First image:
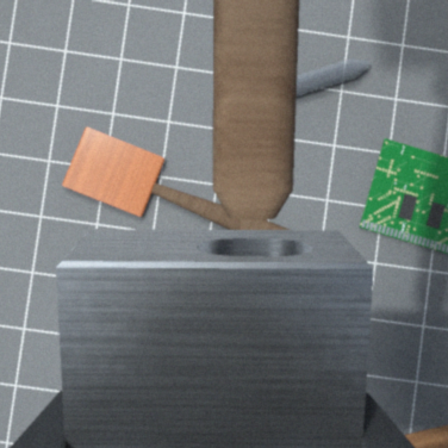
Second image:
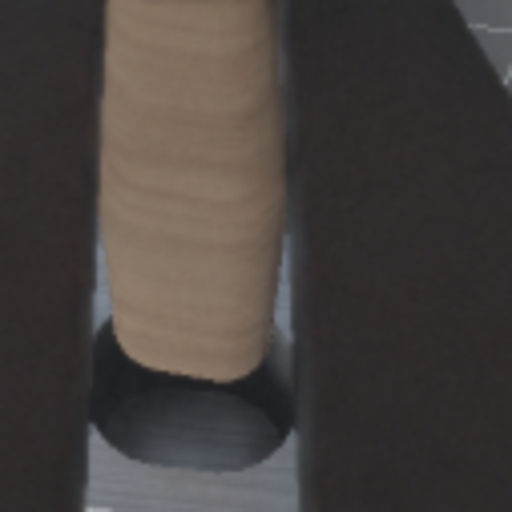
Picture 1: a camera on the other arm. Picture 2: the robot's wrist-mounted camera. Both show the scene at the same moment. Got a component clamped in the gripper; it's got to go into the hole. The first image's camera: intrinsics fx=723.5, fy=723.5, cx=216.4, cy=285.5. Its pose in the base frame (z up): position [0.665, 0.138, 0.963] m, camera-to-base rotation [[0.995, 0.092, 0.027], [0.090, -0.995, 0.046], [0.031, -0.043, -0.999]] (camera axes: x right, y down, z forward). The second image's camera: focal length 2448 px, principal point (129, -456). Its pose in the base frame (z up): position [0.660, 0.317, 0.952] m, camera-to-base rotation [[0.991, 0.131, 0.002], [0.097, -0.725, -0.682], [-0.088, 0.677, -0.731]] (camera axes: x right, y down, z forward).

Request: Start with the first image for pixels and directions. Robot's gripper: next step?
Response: Twist the component 3.9 degrees anticlockwise, as seen from its rear end. Move the component 3 mm toward the viewer. Then slide it straight in.
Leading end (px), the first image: (252, 217)
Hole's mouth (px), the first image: (254, 247)
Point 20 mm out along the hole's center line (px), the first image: (257, 102)
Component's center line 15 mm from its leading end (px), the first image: (254, 110)
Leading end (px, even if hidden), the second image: (192, 334)
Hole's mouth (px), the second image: (191, 382)
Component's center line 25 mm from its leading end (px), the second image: (192, 250)
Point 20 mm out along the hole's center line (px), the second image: (191, 323)
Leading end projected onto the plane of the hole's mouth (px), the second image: (192, 345)
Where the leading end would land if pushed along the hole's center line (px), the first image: (251, 243)
